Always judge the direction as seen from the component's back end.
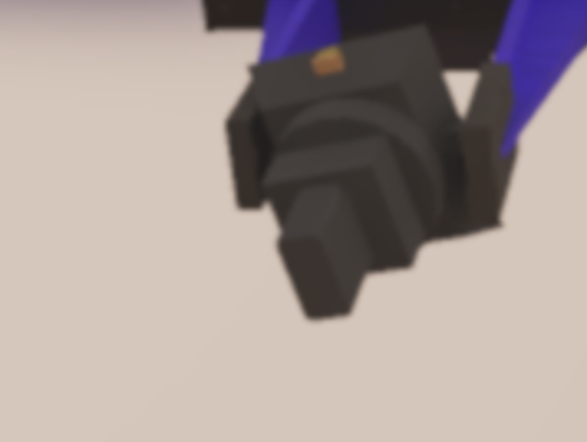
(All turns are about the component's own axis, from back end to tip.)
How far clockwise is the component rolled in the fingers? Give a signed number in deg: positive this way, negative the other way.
14
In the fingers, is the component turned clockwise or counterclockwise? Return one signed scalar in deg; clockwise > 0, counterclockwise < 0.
14
